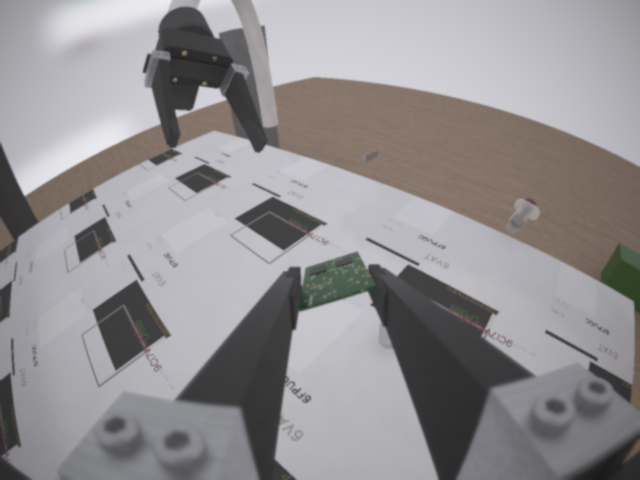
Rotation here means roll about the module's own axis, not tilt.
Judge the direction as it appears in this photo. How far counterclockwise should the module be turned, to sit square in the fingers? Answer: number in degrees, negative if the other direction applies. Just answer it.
-16
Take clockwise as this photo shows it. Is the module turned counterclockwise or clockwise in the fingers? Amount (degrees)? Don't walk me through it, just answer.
16° counterclockwise
